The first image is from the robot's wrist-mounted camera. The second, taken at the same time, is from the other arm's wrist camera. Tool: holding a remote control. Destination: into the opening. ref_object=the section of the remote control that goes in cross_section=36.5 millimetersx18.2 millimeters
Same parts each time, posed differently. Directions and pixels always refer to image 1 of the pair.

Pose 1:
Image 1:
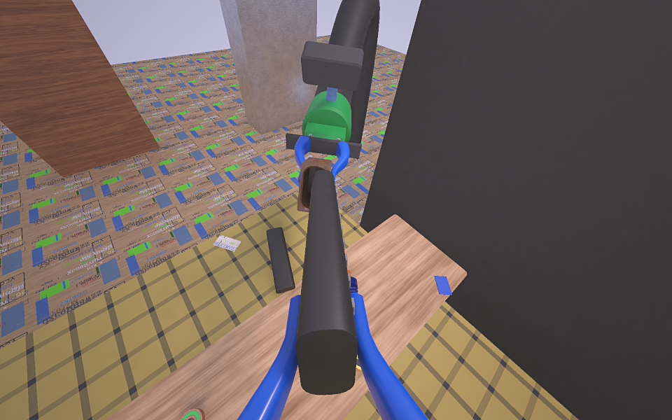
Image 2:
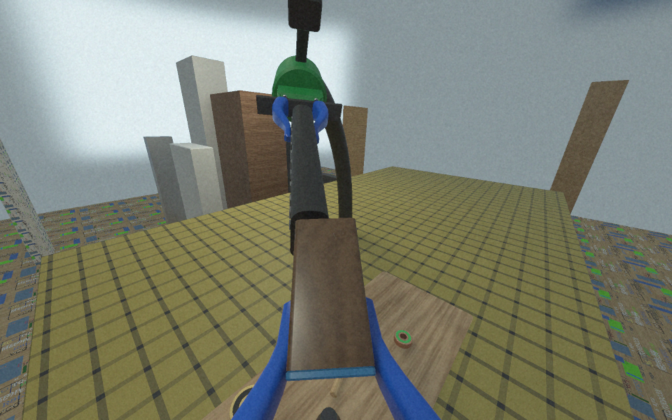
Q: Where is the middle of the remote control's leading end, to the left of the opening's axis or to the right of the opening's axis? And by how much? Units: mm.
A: Right, 9 mm
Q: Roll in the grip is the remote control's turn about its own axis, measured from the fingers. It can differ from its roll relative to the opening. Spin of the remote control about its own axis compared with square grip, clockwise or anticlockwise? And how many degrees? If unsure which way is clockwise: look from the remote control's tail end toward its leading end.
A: 0°
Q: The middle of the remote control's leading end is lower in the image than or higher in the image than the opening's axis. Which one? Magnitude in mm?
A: 0 mm
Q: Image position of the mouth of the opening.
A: (313, 189)
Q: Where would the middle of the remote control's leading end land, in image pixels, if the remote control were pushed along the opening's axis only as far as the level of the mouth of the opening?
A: (323, 189)
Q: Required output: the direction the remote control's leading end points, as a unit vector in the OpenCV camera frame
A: [-0.04, -0.47, 0.88]

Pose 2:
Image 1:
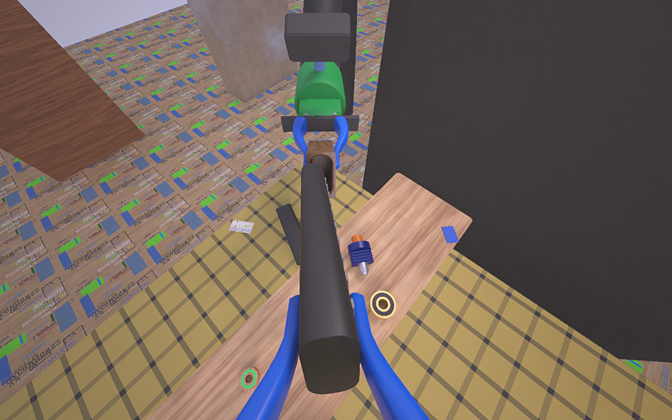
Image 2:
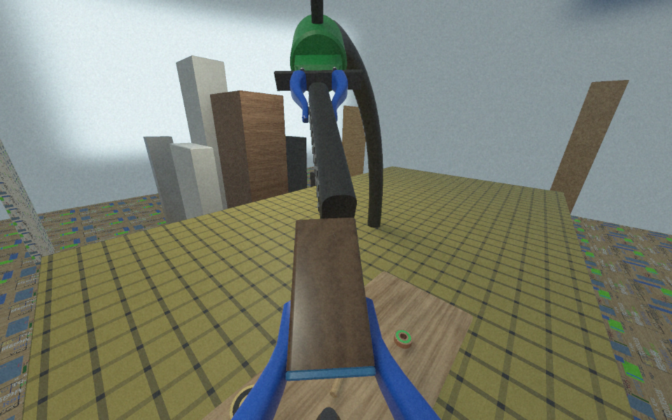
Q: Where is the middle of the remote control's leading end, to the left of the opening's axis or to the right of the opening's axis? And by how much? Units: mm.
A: Left, 7 mm
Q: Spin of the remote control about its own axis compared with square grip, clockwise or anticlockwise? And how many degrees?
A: Anticlockwise, 3°
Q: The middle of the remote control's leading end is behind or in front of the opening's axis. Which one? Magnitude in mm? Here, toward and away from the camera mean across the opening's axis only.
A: Behind, 1 mm
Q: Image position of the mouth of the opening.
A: (321, 176)
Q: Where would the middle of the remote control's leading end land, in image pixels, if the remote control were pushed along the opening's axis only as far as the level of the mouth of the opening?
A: (313, 177)
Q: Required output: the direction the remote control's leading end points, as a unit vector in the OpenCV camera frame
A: [-0.11, -0.51, 0.85]

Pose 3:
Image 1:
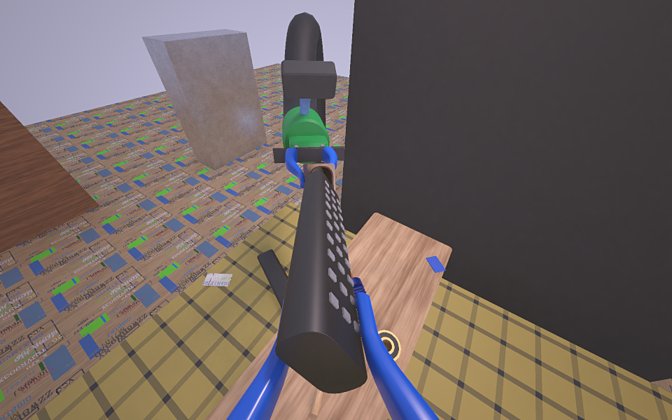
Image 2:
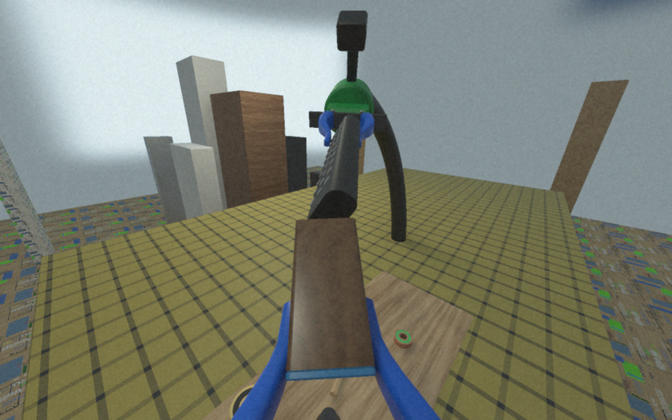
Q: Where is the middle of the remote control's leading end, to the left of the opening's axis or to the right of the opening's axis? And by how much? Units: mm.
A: Left, 2 mm
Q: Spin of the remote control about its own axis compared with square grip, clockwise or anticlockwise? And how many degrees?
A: Anticlockwise, 29°
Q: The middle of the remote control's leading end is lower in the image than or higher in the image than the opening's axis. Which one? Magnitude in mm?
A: 0 mm
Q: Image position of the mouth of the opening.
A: (322, 187)
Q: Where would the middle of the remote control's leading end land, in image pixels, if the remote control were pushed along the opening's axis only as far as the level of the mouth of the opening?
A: (319, 188)
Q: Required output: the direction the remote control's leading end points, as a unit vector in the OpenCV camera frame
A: [-0.04, -0.47, 0.88]
